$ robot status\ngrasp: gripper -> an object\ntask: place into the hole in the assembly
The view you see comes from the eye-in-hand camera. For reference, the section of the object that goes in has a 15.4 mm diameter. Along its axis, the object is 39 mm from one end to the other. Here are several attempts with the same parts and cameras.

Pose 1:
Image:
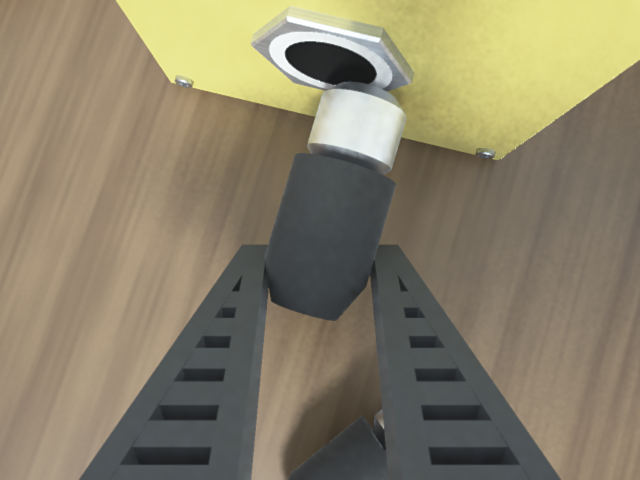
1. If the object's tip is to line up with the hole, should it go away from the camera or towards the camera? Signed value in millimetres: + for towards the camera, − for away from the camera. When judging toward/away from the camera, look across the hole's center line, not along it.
5
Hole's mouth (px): (330, 65)

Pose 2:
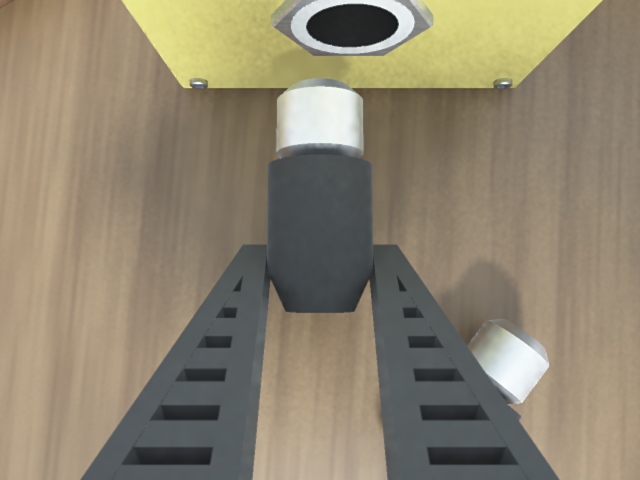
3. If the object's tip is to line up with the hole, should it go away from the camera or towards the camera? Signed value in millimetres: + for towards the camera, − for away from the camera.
5
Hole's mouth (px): (352, 27)

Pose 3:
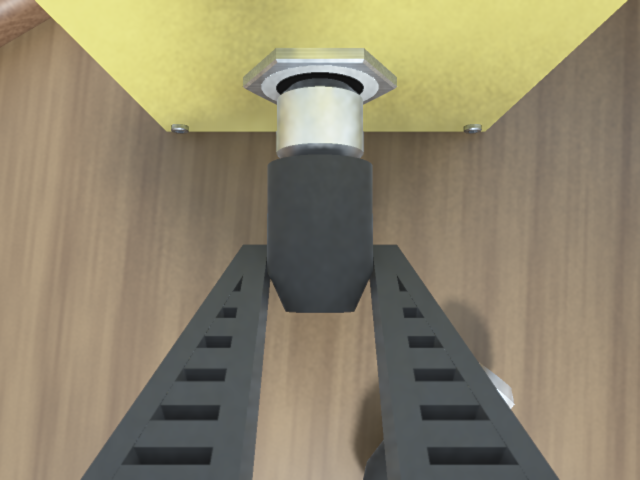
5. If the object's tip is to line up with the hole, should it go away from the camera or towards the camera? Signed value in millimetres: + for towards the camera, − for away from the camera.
0
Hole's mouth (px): (320, 88)
